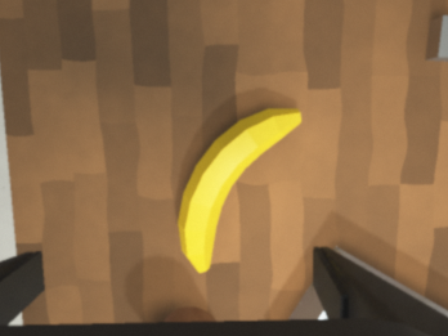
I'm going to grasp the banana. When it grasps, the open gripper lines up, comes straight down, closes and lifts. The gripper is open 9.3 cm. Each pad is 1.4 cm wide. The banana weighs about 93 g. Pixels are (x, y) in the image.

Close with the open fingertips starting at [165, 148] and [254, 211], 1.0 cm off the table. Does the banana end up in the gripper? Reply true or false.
true
